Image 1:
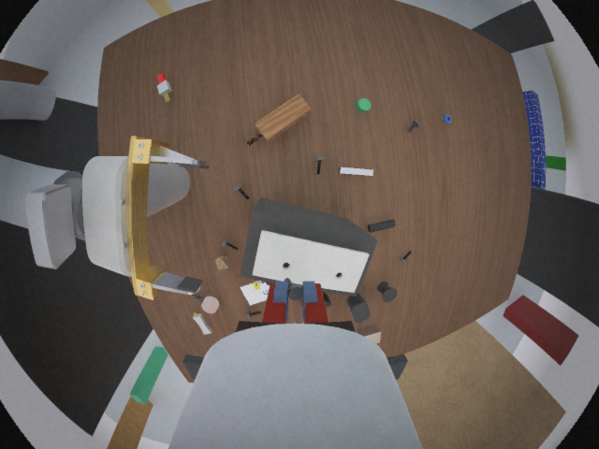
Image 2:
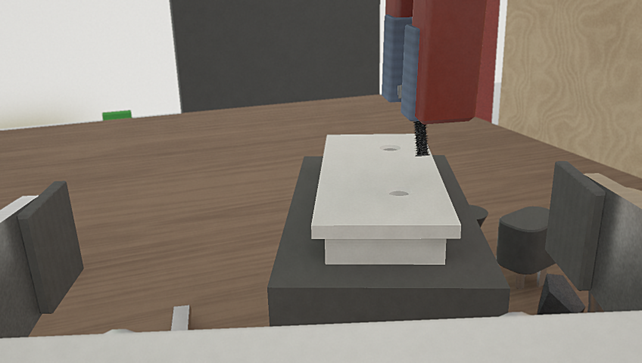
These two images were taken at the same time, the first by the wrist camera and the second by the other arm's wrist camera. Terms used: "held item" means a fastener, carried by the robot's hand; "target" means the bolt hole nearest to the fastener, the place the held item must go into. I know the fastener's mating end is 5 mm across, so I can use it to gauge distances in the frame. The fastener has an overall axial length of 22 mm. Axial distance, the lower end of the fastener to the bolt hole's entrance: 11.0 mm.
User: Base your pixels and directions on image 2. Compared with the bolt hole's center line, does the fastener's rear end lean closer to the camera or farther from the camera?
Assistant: farther
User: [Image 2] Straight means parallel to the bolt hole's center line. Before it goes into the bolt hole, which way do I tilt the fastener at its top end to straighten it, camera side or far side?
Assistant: Camera side
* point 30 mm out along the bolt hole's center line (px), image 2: [400, 97]
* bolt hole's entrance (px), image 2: [398, 191]
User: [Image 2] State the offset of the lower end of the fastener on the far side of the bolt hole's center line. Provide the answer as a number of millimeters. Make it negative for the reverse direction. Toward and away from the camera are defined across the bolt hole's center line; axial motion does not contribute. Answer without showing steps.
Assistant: 2
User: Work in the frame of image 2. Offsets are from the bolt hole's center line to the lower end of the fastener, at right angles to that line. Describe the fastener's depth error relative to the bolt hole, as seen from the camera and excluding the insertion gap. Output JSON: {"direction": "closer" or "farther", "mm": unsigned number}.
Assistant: {"direction": "farther", "mm": 2}
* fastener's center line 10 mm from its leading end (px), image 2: [420, 123]
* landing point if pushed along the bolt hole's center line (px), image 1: [286, 274]
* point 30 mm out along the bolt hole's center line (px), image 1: [288, 284]
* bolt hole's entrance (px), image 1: [286, 266]
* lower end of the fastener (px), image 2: [422, 155]
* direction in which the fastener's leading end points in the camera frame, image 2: [0.09, 0.99, 0.07]
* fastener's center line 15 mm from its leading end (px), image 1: [293, 289]
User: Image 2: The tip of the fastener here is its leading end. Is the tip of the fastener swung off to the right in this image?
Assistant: Yes.
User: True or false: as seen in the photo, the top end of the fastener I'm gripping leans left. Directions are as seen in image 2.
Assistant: True
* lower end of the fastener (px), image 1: [286, 280]
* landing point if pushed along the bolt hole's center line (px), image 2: [421, 189]
